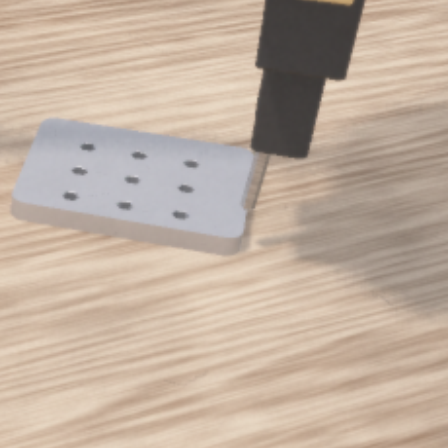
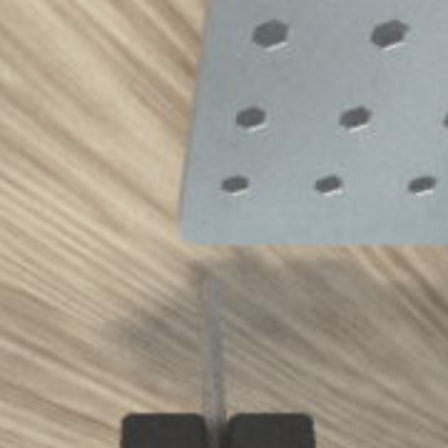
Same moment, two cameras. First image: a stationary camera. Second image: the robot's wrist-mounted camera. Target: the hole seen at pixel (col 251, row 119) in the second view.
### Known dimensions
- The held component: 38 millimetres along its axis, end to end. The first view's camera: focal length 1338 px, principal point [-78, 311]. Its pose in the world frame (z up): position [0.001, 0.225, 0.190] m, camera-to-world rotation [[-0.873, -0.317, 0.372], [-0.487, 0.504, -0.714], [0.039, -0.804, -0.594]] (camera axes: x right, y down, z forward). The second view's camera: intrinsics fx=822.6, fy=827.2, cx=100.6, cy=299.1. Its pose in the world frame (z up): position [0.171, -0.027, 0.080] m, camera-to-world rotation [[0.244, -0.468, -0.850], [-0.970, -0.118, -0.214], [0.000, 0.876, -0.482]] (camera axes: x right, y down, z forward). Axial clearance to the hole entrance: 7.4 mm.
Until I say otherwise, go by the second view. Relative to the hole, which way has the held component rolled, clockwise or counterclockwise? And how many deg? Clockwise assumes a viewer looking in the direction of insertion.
Unclear from this view: probably between 8° clockwise and 23° counterclockwise. I'd look again from closer, or from another side.
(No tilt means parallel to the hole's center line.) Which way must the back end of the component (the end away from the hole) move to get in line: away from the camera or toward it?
Toward it
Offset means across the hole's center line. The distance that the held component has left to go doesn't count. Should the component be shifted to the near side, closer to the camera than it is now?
Yes
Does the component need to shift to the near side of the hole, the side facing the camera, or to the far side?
near
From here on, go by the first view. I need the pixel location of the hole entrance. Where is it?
[125, 205]
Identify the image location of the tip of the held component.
[247, 206]
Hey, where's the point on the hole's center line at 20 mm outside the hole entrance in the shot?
[135, 138]
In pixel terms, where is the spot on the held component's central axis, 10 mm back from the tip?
[257, 173]
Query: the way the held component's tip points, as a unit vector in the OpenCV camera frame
[-0.10, 0.79, 0.60]
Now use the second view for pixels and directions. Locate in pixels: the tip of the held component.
[206, 283]
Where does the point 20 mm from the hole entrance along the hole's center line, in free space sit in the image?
[265, 246]
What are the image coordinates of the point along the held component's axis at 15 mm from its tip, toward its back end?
[211, 370]
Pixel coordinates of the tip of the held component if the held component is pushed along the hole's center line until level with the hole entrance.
[203, 244]
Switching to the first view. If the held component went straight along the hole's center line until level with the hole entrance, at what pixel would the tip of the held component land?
[242, 231]
